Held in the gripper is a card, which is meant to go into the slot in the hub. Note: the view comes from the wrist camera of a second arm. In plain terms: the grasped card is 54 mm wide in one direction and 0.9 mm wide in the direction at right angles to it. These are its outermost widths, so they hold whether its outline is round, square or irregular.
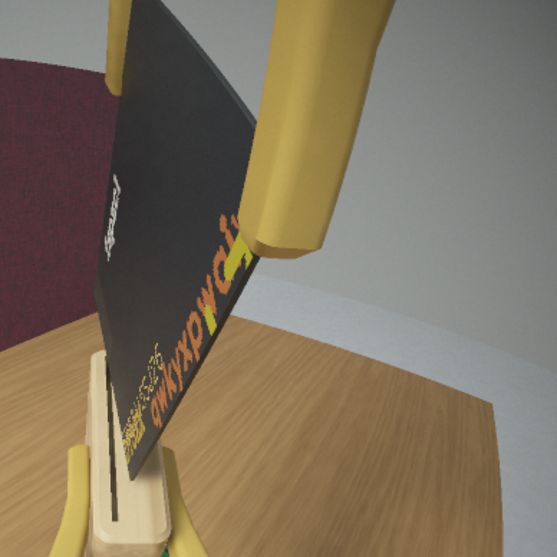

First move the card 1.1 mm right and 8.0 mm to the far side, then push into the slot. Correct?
No. That move goes the wrong way. Tilt the card's rear end 4° left and 18° to the far side, pivoting on its tip. Roll it 9° clockwise, as seen from its rear end. Move the card 1.1 mm right and 8.0 mm to the near side. Then guide it straight in.

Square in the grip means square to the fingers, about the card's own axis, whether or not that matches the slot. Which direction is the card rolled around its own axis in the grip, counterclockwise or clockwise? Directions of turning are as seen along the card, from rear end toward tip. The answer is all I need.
Counterclockwise
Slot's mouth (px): (111, 427)
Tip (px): (112, 378)
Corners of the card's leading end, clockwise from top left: (94, 296), (97, 296), (132, 475), (128, 475)
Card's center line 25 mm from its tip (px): (126, 322)
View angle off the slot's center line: 40°
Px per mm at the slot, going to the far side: 3.0
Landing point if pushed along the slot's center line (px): (109, 403)
